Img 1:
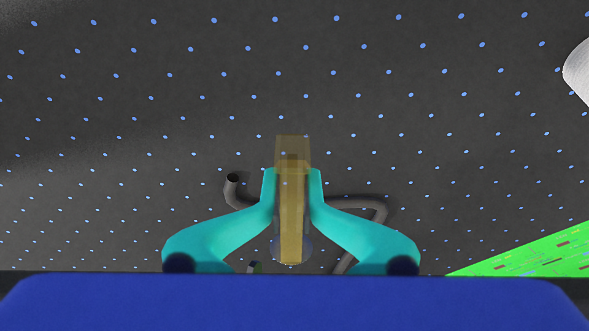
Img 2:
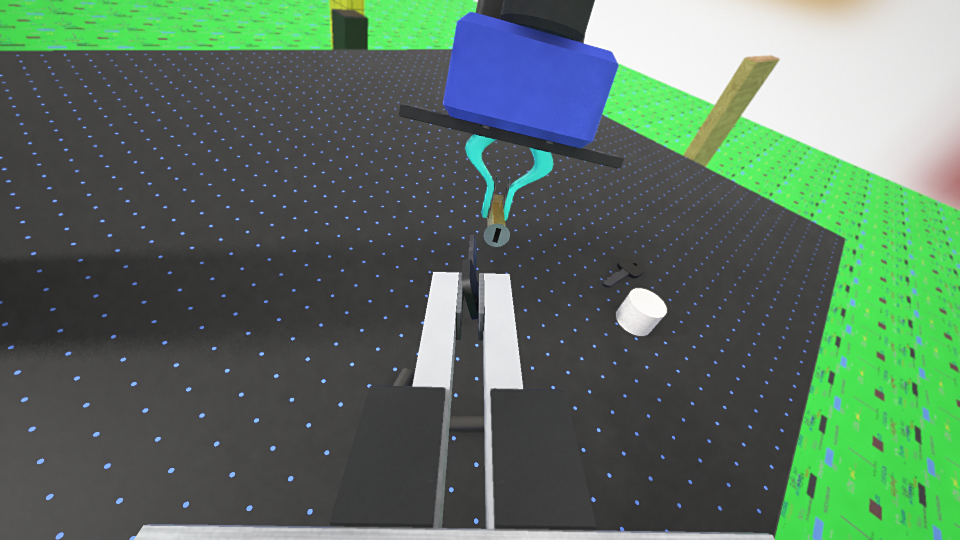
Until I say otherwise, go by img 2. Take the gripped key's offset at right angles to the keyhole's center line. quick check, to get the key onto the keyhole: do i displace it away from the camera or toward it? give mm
away from the camera, 3.8 mm
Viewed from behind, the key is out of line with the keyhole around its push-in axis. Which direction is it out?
Counterclockwise
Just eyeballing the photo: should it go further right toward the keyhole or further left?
It should go further right.
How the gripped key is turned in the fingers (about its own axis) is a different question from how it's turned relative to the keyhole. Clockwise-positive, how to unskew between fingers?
+14°
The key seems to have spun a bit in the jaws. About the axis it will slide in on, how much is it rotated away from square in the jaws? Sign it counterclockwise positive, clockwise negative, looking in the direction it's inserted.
14°
